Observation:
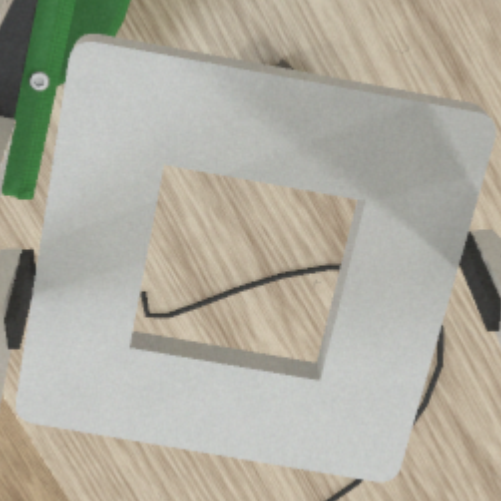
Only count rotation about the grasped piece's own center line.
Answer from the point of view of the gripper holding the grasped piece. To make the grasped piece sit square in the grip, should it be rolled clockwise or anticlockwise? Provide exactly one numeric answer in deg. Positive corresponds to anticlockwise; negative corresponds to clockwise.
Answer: 13
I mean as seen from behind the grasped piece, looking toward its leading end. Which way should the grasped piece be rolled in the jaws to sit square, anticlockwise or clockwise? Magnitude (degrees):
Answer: Anticlockwise, 13 degrees
